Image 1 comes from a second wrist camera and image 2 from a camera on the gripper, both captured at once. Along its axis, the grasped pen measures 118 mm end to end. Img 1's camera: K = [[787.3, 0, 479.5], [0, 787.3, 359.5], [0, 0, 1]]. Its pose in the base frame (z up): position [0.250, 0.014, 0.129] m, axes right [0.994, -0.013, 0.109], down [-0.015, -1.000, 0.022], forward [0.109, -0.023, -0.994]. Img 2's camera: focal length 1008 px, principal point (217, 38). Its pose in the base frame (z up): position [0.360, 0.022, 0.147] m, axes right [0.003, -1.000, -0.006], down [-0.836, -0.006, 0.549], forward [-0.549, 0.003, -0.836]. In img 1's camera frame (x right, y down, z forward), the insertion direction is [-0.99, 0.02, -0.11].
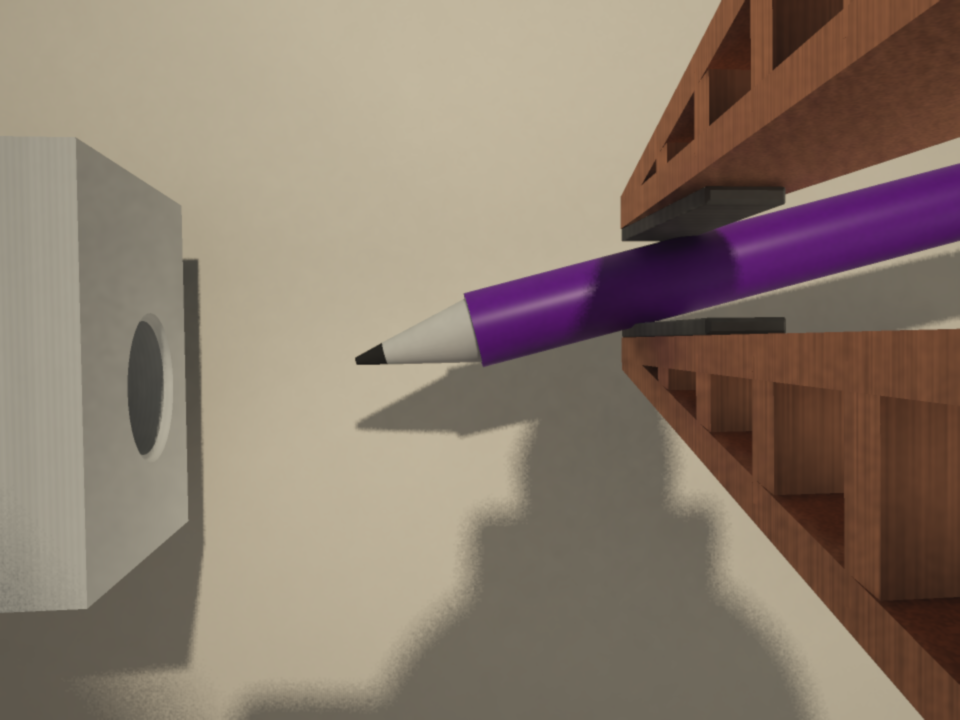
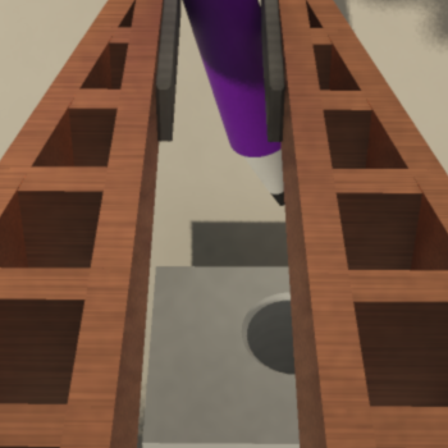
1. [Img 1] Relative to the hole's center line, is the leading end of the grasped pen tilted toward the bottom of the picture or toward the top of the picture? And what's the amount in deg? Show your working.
Leading end at (355, 361)
50 mm back along its center line: (713, 267)
If it were straight, that would be at (714, 355)
The difference has a component of 86.7 px toward the top of the picture
At about 7.22 px/mm, that's 86.7 / 7.22 = 12.0 mm
Its tail end leans asin(12.0 / 50) = 14° that way, so its leading end points toward the bottom of the picture
Answer: down, 14°
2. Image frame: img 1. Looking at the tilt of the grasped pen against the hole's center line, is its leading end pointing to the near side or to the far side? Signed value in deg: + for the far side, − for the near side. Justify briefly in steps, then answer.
If it were straight, the grasped pen would be seen about 87° from end-on
It's seen about 83° from end-on
Its tail end leans 87 - 83 = 4° to the near side, so its leading end points to the far side
Answer: +4
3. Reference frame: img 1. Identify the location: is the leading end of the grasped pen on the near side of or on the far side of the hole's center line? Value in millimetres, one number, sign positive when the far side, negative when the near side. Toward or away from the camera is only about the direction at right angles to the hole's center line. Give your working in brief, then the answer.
Img 1: leading end at (355, 361), hole at (152, 387)
Img 2: leading end at (282, 203), hole at (293, 332)
Let g be the gap along the axis, d the offset away from img 1's camera, and s the offset downward in img 1
s ≈ -2.9 mm
In img 1 it looks 25.2 mm out along the axis: 0.96 g + 0.28 d = 25.2
In img 2 it looks 20.3 mm out along the axis: 0.65 g + 0.76 d + 0.06 s = 20.3
Solving: g = 24.5 mm, d = 6.0 mm
Answer: +6.0
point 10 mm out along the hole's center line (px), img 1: (235, 386)
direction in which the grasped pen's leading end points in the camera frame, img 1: [-0.97, 0.26, -0.03]
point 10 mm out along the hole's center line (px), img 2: (296, 292)
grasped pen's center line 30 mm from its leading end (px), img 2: (241, 67)
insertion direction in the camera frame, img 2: [0.00, 0.84, 0.55]
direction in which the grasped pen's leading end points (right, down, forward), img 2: [0.24, 0.77, 0.59]
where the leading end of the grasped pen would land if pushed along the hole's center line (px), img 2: (276, 305)
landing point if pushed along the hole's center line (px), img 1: (165, 364)
